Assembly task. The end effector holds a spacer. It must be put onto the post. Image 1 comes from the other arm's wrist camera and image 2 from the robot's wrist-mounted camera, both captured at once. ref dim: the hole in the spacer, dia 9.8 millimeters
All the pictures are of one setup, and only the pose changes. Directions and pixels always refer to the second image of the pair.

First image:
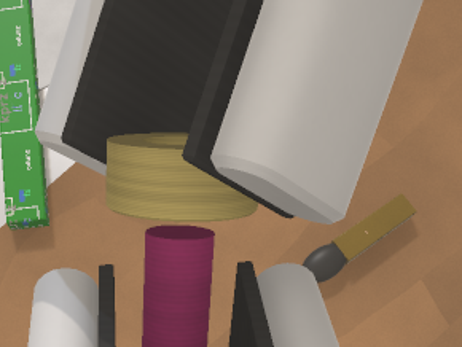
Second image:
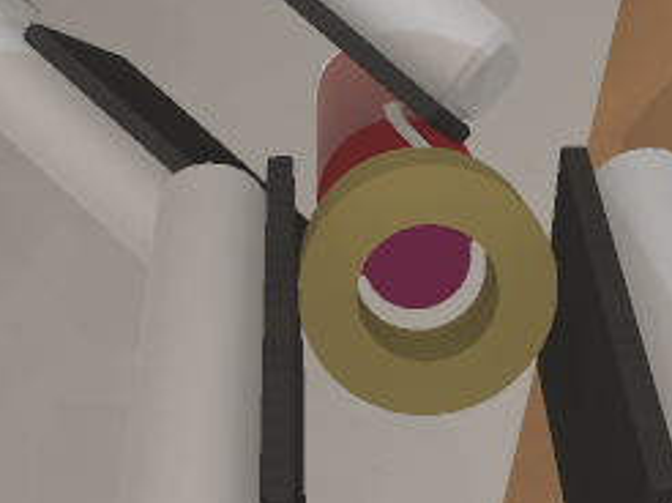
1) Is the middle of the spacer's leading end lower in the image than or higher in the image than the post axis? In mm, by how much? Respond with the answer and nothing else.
0 mm

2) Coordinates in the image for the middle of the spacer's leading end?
(419, 266)

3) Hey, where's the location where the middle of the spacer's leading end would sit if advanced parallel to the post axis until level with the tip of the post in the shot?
(416, 257)

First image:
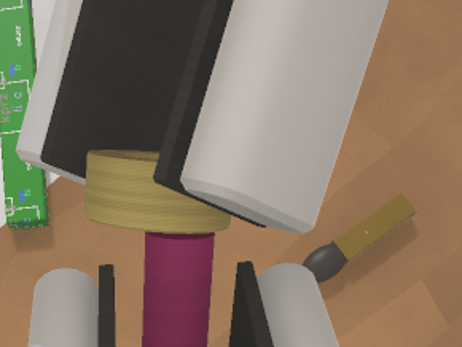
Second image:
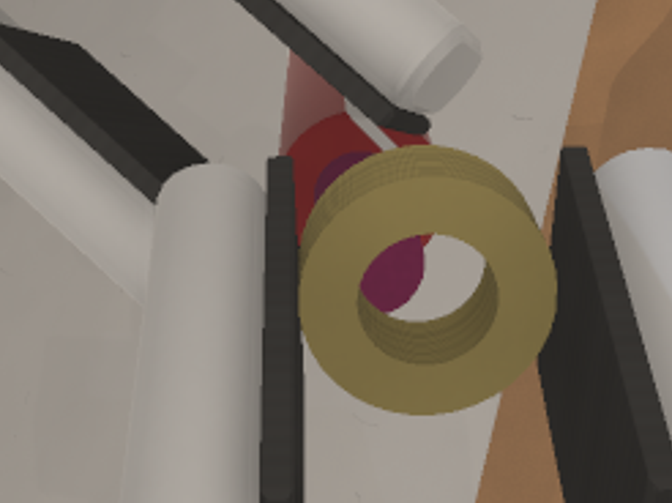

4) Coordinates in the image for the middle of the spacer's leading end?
(419, 261)

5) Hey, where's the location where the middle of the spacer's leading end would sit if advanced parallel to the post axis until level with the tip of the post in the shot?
(418, 258)

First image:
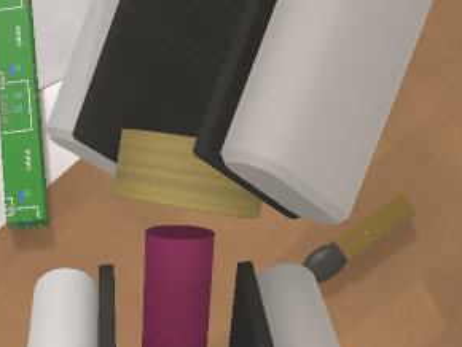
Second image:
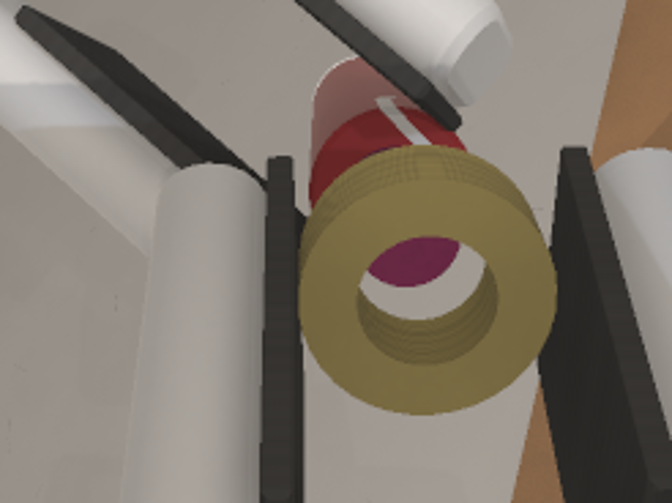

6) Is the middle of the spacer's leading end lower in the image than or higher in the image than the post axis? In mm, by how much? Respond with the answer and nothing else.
1 mm lower

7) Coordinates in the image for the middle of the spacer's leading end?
(419, 260)

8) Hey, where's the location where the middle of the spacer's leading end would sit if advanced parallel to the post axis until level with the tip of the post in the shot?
(416, 252)

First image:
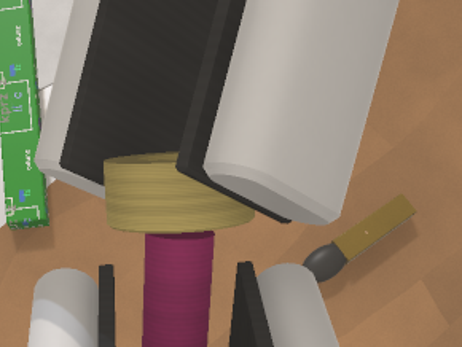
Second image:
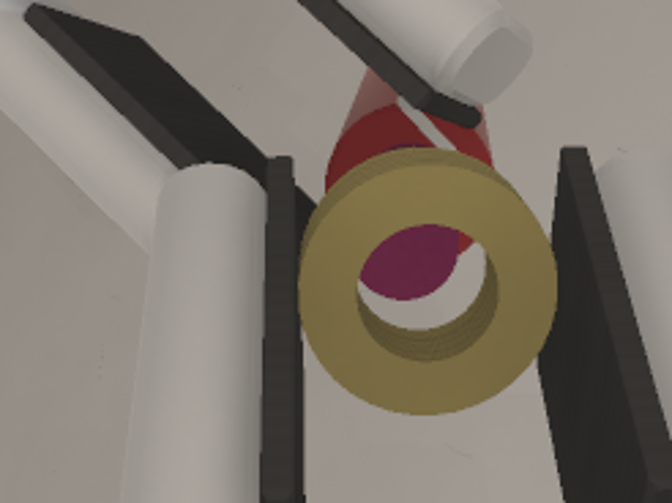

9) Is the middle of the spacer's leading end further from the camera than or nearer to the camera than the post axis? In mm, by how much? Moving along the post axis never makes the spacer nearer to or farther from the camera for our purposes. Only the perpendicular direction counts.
1 mm further

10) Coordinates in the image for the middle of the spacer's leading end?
(419, 266)

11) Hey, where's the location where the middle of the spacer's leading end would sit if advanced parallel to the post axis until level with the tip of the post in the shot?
(419, 263)

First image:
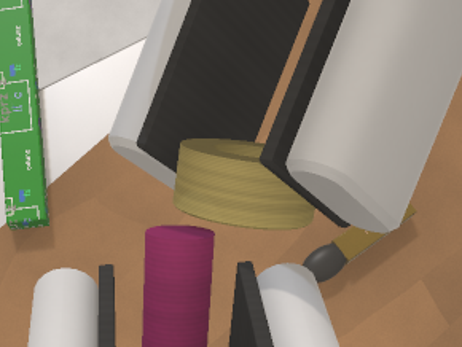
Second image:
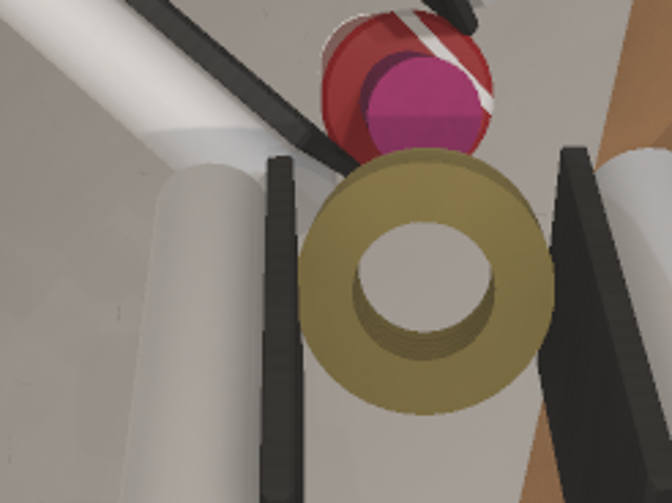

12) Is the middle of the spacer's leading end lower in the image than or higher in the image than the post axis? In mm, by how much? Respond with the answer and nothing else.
11 mm lower

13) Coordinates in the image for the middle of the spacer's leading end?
(424, 268)

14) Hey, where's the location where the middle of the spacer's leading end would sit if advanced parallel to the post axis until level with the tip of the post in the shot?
(423, 265)

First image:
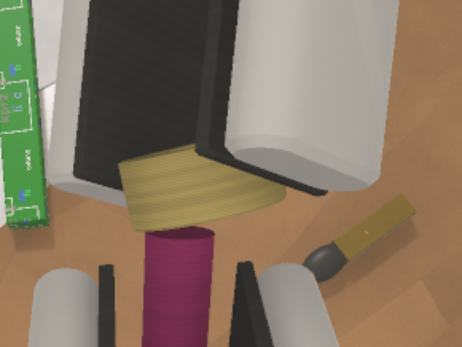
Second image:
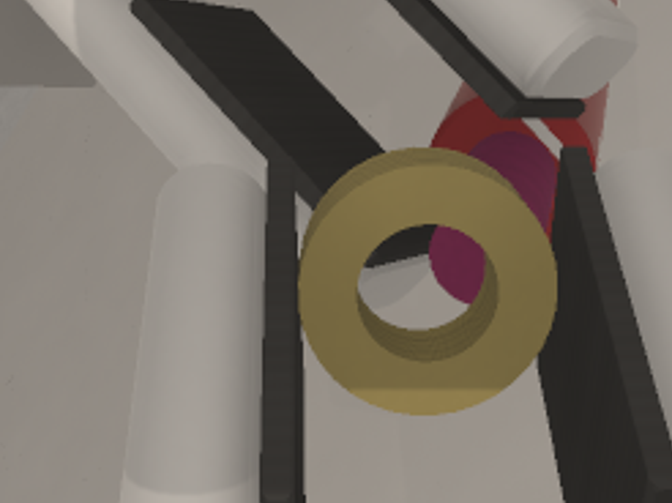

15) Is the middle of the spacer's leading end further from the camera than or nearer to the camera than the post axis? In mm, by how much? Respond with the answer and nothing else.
1 mm further

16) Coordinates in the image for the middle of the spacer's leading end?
(419, 266)

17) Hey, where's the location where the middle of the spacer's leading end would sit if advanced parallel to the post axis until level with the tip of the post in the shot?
(425, 252)
